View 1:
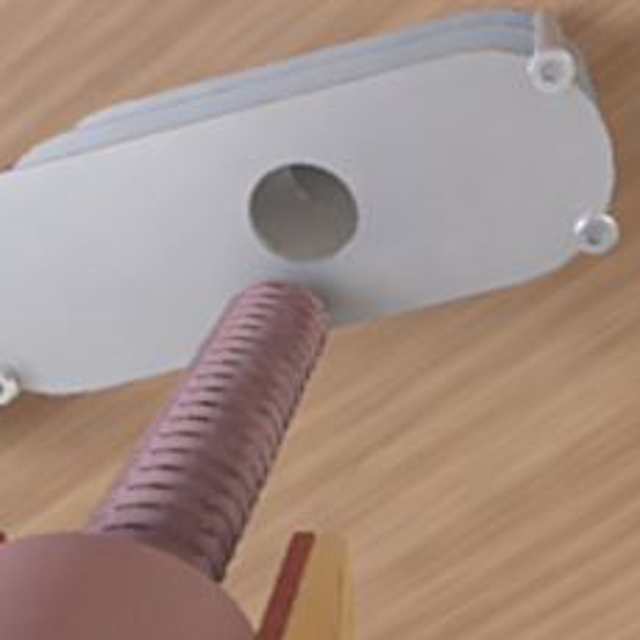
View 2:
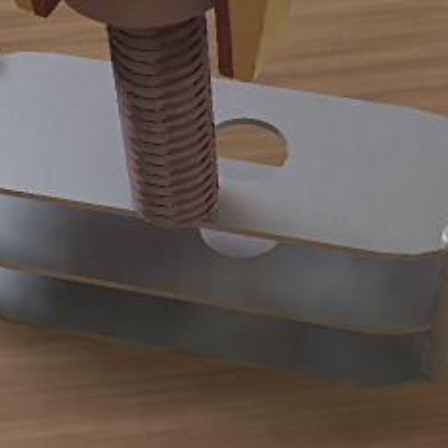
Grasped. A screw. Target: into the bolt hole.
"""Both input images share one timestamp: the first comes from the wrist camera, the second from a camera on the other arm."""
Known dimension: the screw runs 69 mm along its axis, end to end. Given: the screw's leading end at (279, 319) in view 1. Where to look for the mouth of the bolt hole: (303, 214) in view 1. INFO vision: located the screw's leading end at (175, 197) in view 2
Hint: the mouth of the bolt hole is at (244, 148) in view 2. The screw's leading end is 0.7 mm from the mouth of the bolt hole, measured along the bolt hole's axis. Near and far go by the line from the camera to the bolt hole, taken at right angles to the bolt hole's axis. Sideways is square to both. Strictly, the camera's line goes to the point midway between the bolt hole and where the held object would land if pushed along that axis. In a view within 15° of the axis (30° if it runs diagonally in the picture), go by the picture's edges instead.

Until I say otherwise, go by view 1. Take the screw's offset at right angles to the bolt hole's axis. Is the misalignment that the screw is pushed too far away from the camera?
Yes

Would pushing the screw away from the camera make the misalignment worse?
Yes
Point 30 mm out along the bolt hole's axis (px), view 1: (235, 319)
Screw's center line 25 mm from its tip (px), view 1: (217, 435)
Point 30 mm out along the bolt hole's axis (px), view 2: (248, 17)
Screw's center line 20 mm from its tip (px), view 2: (166, 117)
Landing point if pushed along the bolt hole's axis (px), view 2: (175, 199)
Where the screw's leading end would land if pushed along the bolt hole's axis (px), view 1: (280, 317)
